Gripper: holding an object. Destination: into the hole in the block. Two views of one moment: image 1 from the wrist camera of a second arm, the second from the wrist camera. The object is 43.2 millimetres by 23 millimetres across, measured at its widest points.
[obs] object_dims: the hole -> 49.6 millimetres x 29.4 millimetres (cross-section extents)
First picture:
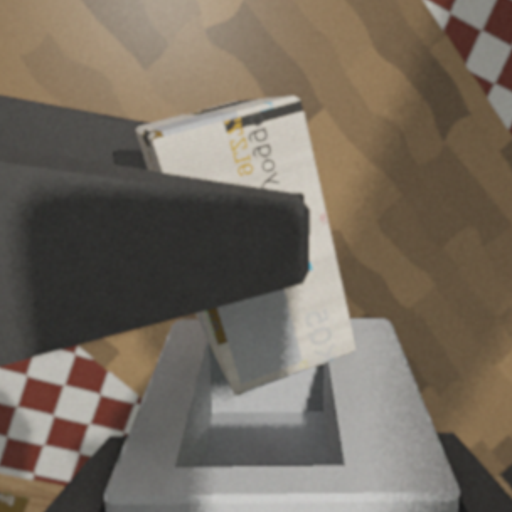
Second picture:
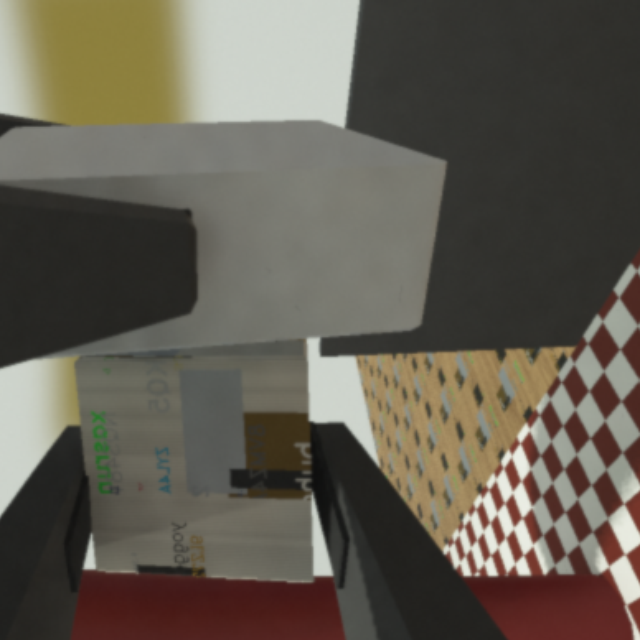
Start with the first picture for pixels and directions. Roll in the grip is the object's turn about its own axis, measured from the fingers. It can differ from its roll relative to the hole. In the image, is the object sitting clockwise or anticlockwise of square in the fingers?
anticlockwise
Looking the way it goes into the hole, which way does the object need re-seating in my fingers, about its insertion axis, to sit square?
Clockwise
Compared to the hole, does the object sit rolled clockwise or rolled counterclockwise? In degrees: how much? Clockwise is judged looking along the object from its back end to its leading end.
17.2° counterclockwise
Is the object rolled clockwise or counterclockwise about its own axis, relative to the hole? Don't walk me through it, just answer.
counterclockwise
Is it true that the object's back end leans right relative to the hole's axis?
no
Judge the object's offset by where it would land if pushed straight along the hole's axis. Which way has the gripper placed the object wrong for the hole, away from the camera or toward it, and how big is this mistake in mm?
Away from the camera, 3 mm.
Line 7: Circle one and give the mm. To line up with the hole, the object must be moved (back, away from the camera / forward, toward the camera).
Forward, toward the camera, 3 mm
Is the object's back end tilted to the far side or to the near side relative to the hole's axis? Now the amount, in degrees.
1.4° to the far side
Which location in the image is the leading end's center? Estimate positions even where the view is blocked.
[265, 332]
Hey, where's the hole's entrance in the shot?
[263, 389]
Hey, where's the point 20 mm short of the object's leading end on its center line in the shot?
[239, 243]
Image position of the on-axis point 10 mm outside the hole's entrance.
[263, 348]
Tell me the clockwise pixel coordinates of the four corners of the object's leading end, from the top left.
[199, 317], [283, 288], [351, 353], [238, 395]
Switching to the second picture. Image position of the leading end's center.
[197, 341]
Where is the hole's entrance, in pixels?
[182, 286]
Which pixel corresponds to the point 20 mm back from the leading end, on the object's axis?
[203, 434]
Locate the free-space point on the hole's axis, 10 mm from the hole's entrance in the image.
[183, 333]
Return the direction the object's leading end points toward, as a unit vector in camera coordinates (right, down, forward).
[-0.06, -0.98, -0.18]
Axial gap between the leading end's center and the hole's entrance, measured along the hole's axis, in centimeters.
1.2 cm
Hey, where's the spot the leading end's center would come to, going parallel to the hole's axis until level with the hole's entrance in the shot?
[196, 285]
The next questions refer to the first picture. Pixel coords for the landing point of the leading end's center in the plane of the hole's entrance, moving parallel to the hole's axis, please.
[265, 382]
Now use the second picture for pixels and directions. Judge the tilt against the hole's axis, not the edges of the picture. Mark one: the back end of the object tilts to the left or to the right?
right
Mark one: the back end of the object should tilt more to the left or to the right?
left
